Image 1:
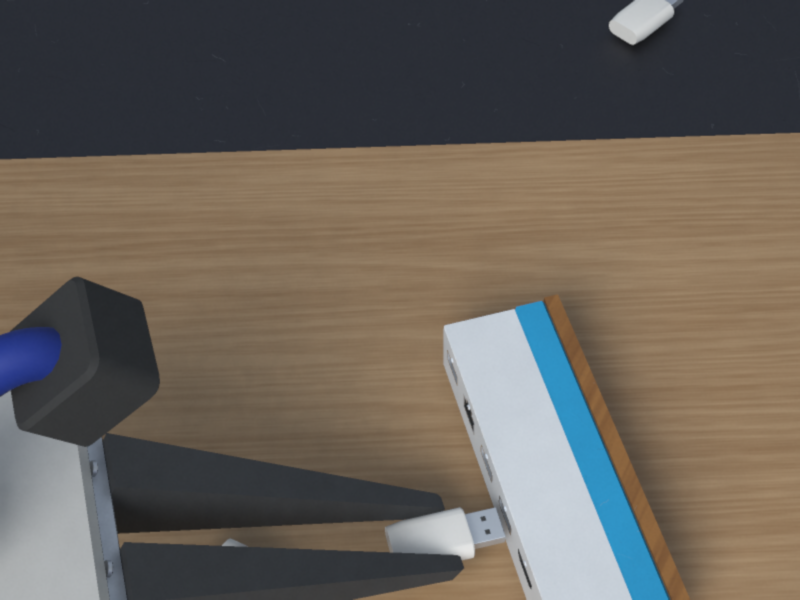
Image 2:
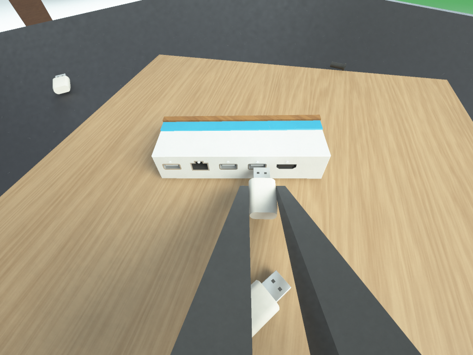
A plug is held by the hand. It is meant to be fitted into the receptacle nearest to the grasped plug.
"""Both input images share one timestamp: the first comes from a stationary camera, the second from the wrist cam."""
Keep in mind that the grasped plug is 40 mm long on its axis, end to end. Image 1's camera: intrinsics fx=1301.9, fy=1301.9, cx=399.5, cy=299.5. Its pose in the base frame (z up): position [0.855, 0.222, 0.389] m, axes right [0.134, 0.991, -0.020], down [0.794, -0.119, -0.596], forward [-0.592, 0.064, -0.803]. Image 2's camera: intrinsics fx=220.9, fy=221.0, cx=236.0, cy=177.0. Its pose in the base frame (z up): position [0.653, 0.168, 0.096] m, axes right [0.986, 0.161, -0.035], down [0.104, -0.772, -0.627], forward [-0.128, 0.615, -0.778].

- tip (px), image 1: (500, 524)
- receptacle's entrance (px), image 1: (505, 515)
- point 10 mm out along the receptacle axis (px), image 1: (478, 522)
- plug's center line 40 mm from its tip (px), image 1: (391, 549)
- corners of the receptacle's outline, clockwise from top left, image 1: (500, 497), (510, 527), (510, 533), (499, 503)
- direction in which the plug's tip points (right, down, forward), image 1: [0.97, -0.19, 0.16]
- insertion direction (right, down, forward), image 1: [0.96, -0.22, 0.14]
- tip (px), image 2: (261, 169)
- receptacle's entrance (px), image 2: (257, 166)
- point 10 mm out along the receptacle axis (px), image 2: (257, 176)
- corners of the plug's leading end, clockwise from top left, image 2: (253, 167), (269, 167), (269, 171), (253, 171)
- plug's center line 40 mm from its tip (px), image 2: (263, 215)
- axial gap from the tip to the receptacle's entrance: 3 mm
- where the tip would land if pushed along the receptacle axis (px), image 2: (261, 166)
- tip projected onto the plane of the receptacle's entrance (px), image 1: (507, 522)
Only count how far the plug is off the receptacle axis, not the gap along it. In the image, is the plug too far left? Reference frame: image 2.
No
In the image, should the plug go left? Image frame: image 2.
Yes
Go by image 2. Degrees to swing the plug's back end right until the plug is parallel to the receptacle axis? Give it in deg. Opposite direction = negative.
0.6
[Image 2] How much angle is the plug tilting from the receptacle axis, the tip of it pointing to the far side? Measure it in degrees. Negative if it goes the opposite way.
2.2
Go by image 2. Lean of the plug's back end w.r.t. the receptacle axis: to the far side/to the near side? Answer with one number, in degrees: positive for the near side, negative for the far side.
2.2
